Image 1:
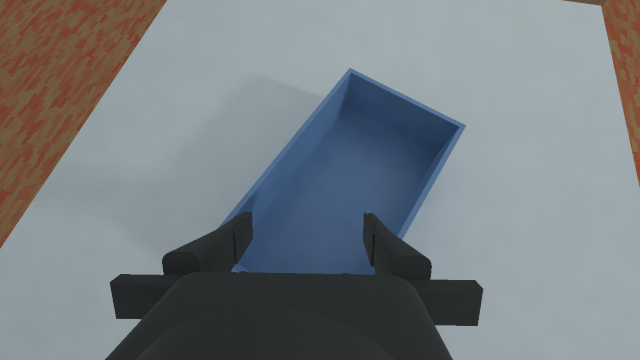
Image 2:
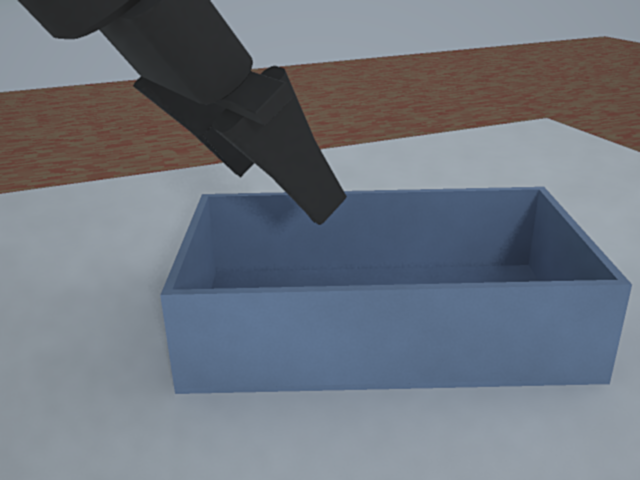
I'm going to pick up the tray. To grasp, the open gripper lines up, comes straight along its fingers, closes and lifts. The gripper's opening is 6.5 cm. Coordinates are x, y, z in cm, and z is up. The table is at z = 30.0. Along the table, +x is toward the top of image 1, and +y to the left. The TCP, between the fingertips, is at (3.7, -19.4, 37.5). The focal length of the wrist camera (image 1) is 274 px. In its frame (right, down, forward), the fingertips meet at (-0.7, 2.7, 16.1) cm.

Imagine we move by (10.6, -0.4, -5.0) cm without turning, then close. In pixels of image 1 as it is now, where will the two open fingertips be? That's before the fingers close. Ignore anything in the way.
(281, 122) and (353, 122)

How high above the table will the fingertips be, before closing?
2.5 cm

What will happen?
It's held firmly, and lifts cleanly.

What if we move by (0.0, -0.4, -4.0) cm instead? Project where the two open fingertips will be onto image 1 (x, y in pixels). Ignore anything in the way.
(271, 237) and (361, 238)

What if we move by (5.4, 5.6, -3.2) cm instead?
(197, 166) and (281, 167)

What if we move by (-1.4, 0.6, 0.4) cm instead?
(237, 247) and (354, 249)
